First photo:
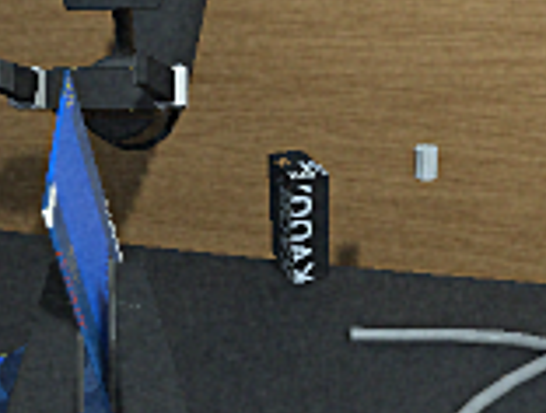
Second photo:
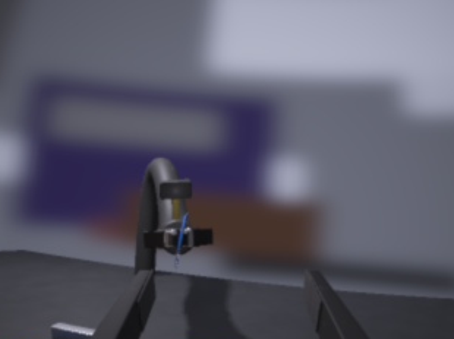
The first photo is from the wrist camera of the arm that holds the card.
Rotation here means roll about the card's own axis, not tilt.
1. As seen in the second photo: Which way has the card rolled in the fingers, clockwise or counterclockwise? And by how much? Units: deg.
Clockwise, 15°
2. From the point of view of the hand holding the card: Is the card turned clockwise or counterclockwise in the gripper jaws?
Counterclockwise
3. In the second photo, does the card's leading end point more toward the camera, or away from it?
Toward
